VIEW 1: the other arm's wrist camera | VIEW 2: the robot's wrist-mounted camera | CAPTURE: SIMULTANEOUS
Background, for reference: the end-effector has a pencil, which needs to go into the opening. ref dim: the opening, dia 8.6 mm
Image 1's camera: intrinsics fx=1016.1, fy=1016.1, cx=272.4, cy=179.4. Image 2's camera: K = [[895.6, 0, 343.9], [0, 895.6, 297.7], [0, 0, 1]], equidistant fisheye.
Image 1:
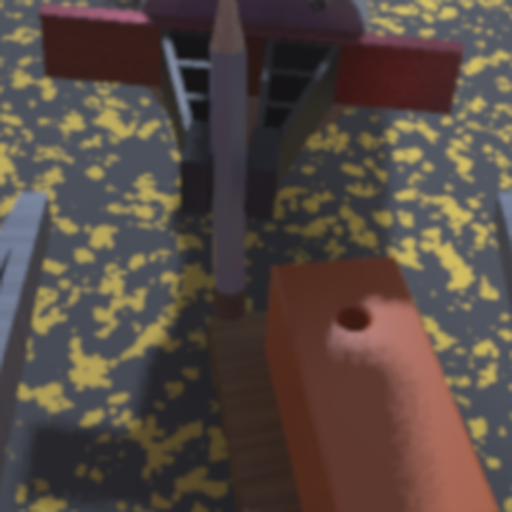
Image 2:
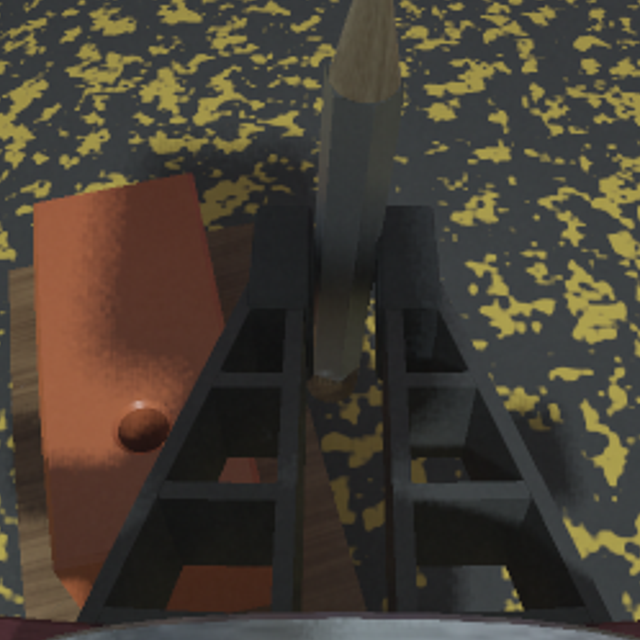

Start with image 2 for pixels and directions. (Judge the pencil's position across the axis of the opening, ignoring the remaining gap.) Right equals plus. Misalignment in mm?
31.2 mm

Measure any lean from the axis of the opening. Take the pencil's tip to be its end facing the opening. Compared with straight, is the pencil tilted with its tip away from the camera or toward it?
It's tilted with its tip away from the camera.
